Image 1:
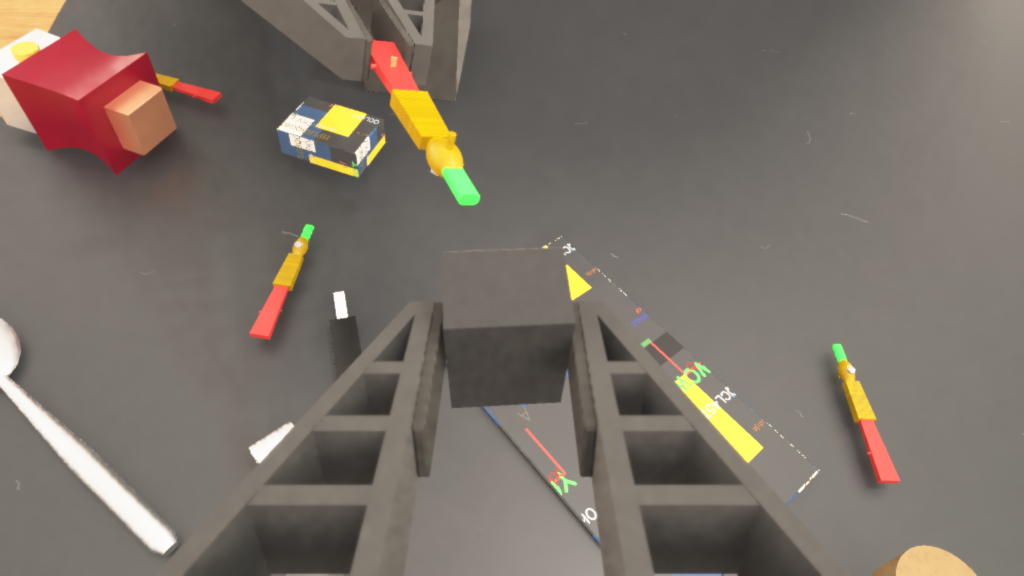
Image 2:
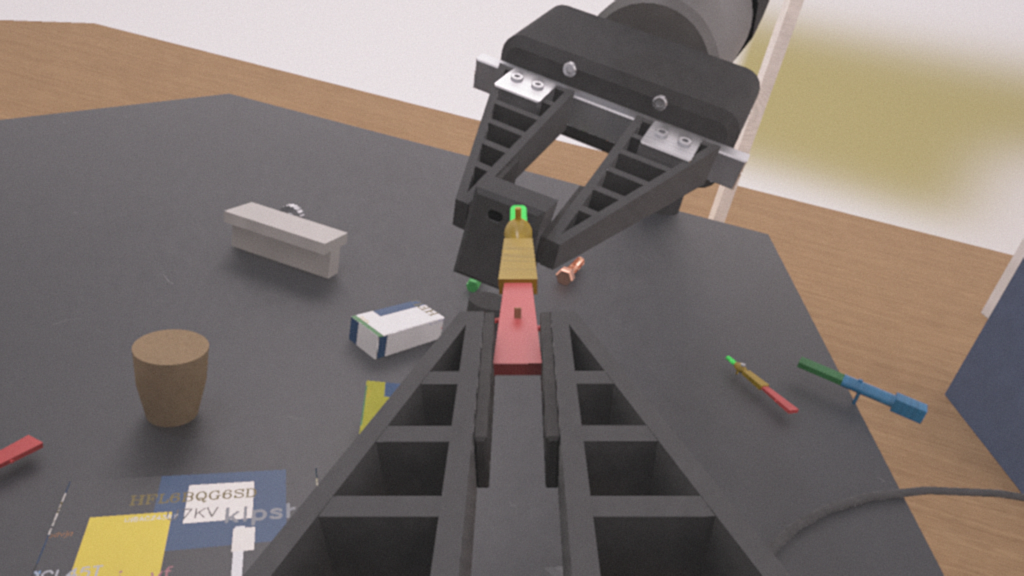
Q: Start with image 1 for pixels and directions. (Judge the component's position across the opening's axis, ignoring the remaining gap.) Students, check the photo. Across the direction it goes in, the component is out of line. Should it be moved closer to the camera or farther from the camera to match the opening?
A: Farther

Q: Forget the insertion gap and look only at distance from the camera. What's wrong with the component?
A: Too close to the camera.

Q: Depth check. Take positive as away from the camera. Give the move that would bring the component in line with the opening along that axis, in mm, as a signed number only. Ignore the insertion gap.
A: +7.0

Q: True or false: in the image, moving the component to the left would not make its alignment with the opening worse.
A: False

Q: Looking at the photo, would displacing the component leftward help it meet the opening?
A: No

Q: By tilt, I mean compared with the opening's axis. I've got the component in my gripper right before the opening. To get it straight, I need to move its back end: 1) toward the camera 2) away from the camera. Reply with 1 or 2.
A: 1

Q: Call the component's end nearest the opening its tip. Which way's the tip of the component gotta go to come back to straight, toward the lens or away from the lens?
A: Away

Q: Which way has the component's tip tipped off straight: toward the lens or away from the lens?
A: Toward the lens, by 5°.

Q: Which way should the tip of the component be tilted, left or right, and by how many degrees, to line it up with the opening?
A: Left, 19 degrees

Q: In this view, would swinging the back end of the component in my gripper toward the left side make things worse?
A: Yes
